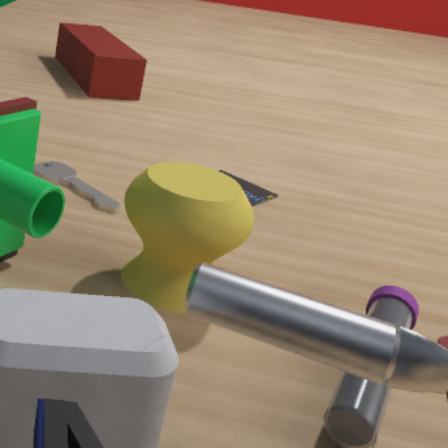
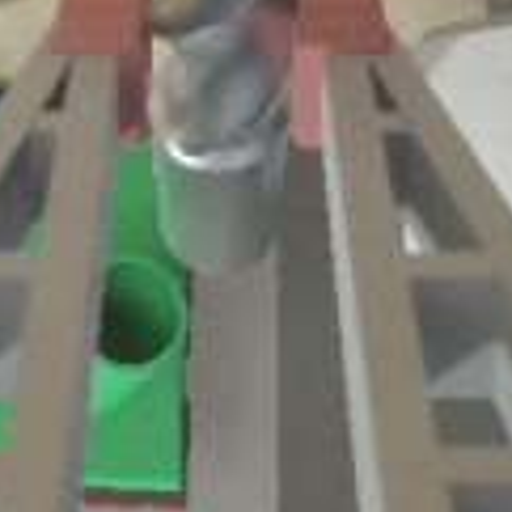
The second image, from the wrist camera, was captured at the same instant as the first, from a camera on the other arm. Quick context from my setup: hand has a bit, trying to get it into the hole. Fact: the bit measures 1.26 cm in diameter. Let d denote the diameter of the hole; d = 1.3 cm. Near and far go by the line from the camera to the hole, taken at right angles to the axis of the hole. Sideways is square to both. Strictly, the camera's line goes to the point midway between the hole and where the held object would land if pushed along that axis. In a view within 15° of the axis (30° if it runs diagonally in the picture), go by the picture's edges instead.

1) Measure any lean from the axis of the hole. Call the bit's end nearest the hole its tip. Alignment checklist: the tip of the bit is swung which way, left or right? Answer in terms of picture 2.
right
